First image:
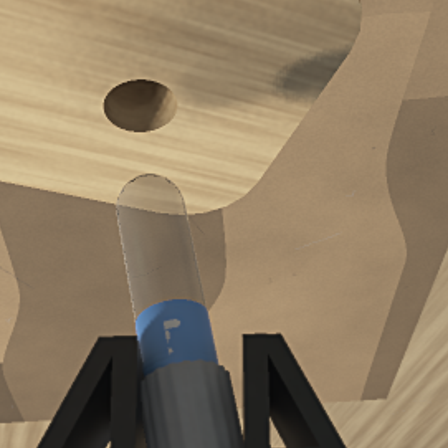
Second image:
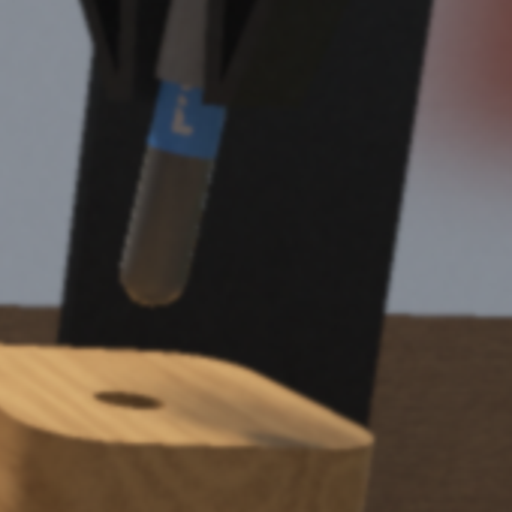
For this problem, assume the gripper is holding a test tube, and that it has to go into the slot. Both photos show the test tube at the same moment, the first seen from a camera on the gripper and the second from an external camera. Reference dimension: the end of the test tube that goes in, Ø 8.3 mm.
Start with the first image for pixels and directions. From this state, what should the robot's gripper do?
Tilt the test tube's rear end 5.3° left, pivoting on its tip. Move the test tube 1.0 mm away from the camera. Then guide it straight in.
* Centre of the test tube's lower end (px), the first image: [145, 182]
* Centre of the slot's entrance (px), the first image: [140, 106]
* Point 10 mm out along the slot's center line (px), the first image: [145, 169]
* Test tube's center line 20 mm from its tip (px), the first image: [172, 320]
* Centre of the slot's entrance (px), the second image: [129, 400]
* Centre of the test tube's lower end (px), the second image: [147, 303]
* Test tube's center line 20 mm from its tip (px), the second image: [181, 150]
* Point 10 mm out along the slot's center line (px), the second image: [139, 324]
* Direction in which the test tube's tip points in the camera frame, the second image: [-0.18, 0.96, 0.23]
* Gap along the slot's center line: 12.8 mm
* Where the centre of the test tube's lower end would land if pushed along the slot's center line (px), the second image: [134, 399]
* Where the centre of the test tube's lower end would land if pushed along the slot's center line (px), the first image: [140, 101]

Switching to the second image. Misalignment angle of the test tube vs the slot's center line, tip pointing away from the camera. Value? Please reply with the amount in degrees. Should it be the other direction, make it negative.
2.2

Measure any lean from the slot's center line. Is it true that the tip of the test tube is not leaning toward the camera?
Yes

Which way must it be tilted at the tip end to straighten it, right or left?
right

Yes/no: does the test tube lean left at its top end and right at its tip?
no
